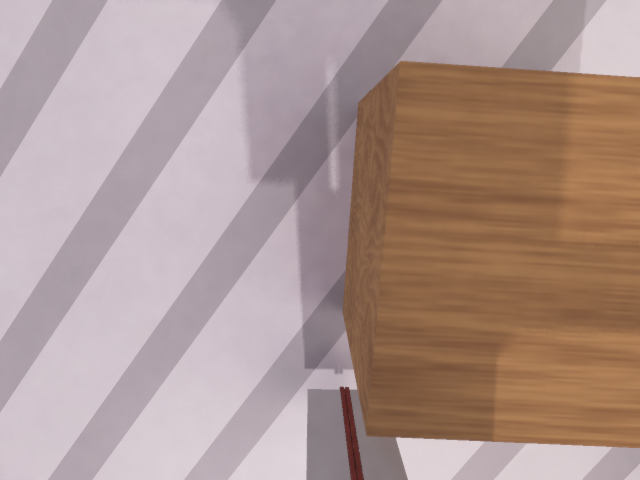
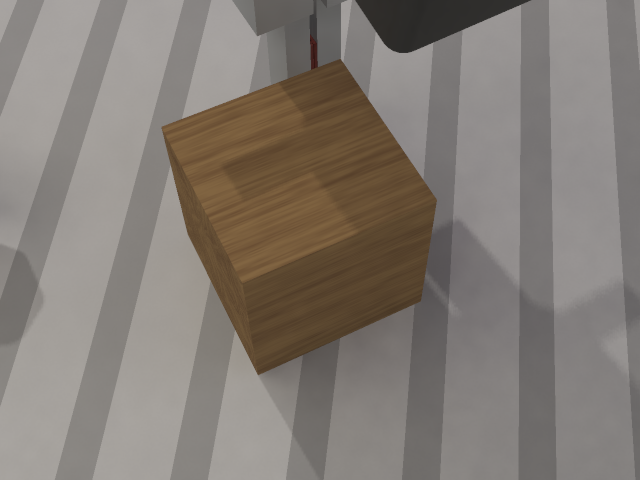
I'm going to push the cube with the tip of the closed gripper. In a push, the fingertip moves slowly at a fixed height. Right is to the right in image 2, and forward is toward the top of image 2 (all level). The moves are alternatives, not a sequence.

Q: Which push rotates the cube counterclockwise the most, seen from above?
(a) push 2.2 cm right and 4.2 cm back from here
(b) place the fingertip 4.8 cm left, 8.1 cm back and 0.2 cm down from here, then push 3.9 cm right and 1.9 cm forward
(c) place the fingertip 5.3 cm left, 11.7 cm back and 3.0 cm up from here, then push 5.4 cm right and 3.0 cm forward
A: (c)
